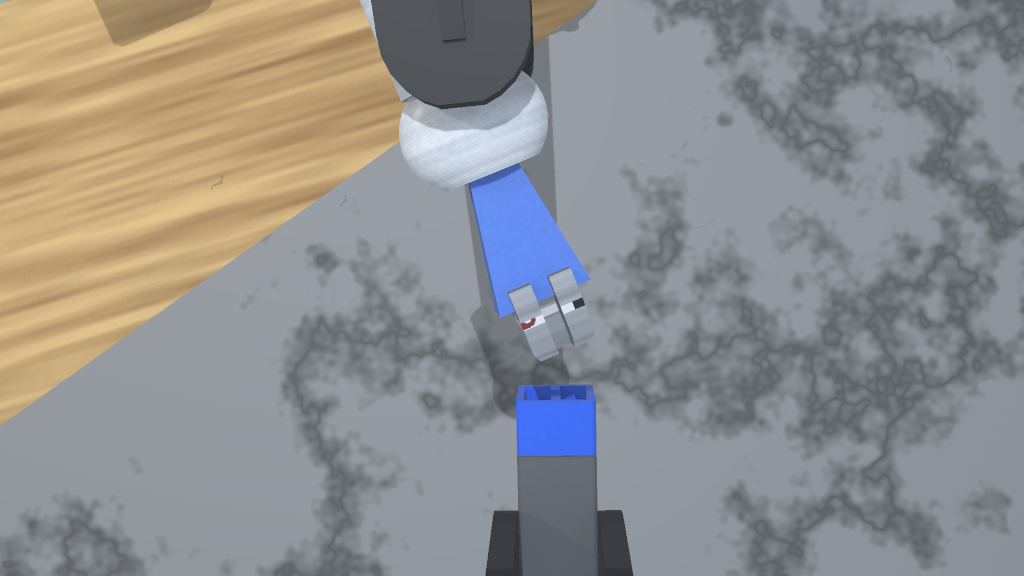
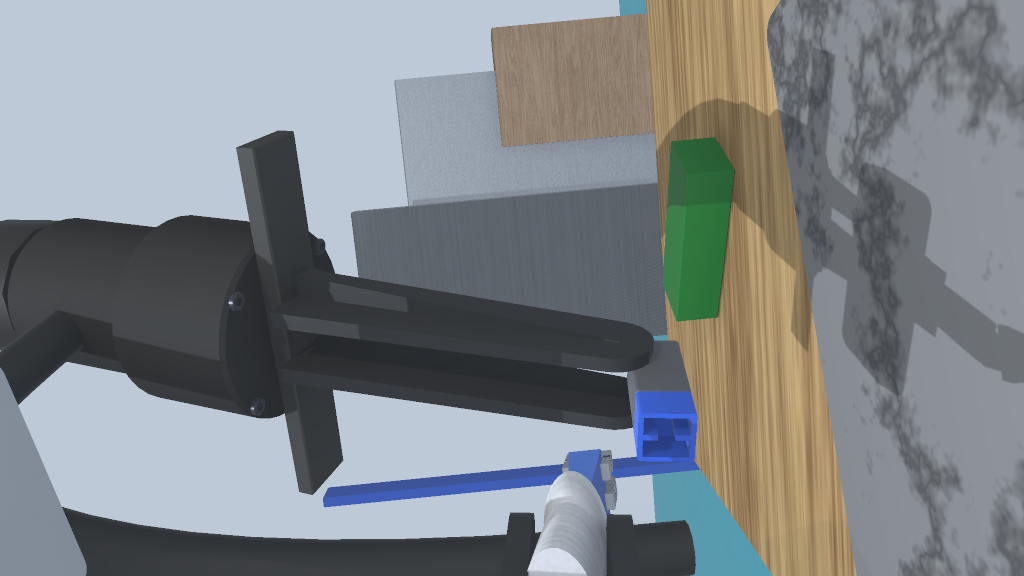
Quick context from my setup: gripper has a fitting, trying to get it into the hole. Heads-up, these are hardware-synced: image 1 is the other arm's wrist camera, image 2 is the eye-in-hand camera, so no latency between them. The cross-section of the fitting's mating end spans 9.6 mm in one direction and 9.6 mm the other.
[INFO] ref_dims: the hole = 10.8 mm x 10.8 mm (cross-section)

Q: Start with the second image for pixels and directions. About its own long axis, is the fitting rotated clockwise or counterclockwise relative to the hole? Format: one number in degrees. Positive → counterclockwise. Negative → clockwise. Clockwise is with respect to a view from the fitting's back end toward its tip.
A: +10
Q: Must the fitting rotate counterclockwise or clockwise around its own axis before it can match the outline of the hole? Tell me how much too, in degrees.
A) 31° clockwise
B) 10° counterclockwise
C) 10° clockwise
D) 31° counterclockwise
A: C
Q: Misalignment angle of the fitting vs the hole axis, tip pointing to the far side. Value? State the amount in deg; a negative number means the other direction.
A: +21
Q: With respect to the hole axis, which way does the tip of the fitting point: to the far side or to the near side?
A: far side
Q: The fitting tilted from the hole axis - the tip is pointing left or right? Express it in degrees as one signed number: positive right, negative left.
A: +4
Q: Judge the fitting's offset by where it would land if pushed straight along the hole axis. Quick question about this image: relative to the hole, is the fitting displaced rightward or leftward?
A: It's displaced leftward.
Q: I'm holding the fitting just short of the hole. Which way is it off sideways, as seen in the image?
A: Left.
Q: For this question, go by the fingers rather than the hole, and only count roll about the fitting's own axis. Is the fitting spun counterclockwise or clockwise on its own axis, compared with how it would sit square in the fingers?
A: counterclockwise
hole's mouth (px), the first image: (555, 392)
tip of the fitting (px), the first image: (561, 344)
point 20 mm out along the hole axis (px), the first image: (553, 277)
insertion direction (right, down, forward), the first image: [0.02, 1.00, 0.07]
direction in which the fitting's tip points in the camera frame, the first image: [0.37, 0.92, 0.15]
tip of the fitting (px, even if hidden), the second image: (592, 471)
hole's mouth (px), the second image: (666, 437)
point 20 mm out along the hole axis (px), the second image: (678, 496)
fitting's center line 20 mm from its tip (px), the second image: (584, 504)
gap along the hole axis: 11 mm
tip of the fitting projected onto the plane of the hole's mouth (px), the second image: (591, 440)
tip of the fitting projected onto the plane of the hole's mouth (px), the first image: (562, 417)
